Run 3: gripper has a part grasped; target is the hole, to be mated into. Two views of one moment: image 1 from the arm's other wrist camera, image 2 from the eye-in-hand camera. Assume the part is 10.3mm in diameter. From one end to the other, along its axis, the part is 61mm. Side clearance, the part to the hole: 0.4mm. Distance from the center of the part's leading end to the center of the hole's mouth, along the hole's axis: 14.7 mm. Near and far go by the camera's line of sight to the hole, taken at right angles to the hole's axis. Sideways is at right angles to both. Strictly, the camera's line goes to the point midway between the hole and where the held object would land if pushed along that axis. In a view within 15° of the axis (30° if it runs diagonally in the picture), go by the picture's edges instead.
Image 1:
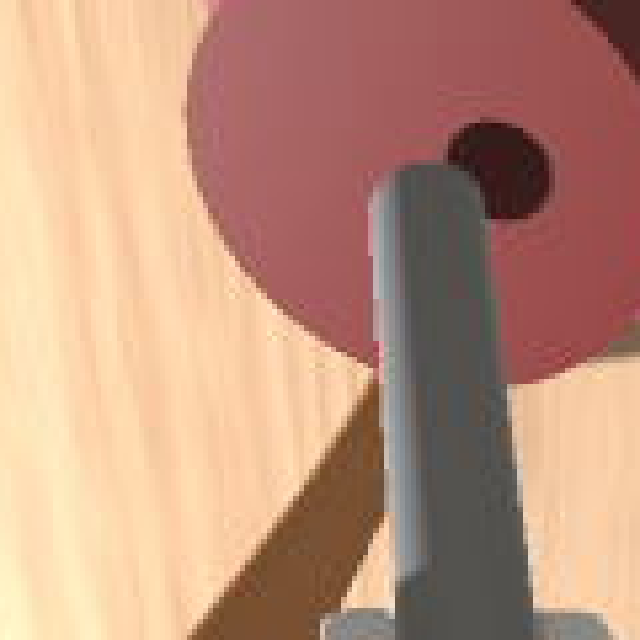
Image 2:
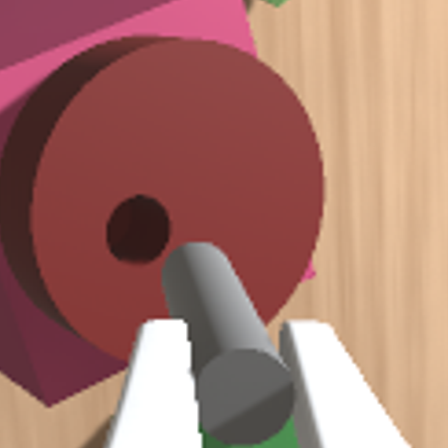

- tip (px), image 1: (426, 209)
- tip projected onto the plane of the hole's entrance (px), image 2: (151, 258)
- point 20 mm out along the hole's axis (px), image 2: (201, 254)
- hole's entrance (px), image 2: (138, 231)
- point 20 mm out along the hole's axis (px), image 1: (425, 288)

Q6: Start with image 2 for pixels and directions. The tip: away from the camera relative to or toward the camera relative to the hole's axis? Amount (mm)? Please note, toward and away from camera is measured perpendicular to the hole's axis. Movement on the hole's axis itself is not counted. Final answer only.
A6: 3.8 mm away

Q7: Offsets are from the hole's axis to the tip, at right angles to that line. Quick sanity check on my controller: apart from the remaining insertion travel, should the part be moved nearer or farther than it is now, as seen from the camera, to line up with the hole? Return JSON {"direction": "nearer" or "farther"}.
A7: {"direction": "nearer"}

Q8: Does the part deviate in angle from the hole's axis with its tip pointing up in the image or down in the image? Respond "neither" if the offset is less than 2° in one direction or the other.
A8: up

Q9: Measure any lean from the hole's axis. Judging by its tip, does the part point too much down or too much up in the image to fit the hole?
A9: up
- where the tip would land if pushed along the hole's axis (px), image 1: (480, 126)
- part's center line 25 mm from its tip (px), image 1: (443, 393)

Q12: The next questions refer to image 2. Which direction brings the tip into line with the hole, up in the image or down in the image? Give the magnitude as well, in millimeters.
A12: 3.2 mm up

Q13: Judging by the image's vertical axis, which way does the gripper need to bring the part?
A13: Up

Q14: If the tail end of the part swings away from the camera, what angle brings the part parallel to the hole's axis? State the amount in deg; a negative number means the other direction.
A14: 22

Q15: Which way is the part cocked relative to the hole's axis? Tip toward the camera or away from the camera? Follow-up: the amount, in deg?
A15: 22° away
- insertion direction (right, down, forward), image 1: [0.40, -0.68, 0.62]
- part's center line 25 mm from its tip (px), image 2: (212, 316)
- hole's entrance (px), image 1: (498, 171)
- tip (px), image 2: (196, 276)

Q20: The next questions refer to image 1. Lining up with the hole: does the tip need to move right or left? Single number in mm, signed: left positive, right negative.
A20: -3.8

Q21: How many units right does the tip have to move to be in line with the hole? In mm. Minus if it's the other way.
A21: 3.8
